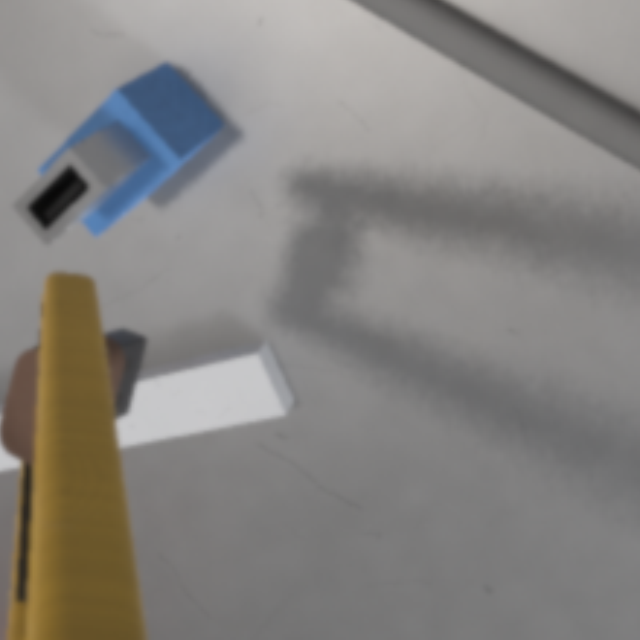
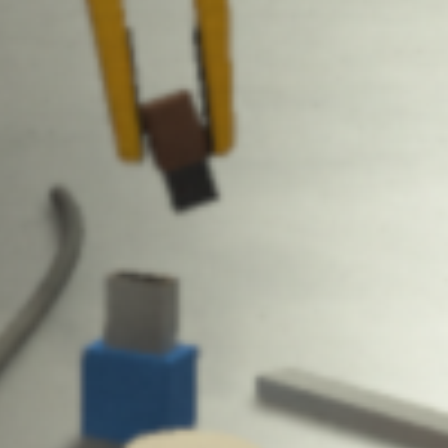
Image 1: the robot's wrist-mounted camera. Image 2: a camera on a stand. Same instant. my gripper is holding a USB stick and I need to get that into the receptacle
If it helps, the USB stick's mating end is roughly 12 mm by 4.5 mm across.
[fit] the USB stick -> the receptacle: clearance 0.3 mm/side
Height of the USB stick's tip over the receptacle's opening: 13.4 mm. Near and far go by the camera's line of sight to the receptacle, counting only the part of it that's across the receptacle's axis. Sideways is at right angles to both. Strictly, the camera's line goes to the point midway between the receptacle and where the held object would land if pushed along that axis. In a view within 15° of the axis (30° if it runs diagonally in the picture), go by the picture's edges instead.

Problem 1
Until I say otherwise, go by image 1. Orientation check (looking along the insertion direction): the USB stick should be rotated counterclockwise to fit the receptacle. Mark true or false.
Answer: False
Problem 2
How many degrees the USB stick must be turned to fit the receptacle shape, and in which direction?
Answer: 36° clockwise
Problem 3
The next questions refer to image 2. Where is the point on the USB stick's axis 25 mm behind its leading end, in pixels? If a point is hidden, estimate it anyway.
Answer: [168, 114]
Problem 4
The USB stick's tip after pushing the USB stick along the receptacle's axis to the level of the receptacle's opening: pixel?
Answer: [194, 256]
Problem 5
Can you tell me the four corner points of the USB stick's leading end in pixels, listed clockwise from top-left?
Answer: [172, 210], [216, 195], [220, 199], [176, 214]
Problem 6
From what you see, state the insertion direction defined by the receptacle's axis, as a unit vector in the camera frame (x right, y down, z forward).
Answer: [-0.04, 0.98, 0.19]
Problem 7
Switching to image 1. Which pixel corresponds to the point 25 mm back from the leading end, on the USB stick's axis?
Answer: [48, 401]
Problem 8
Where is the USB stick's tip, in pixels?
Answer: [125, 370]
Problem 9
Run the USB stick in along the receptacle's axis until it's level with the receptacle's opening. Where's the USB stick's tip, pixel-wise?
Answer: [161, 331]
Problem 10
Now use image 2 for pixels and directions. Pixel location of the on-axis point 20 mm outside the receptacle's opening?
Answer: [145, 198]
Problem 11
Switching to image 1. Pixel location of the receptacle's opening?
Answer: [57, 197]
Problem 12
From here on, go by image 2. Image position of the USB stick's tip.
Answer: [196, 205]
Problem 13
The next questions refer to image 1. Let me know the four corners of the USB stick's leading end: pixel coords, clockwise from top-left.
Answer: [121, 327], [148, 337], [128, 414], [102, 403]
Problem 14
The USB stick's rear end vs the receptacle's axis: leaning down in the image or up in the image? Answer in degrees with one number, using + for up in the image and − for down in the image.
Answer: 12
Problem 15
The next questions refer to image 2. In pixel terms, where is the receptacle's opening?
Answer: [142, 277]
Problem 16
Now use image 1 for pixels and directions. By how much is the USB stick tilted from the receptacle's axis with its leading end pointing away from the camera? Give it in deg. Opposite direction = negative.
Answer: 15
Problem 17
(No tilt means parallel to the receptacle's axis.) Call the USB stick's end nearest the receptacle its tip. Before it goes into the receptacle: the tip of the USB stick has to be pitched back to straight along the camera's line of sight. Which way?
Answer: Toward the lens
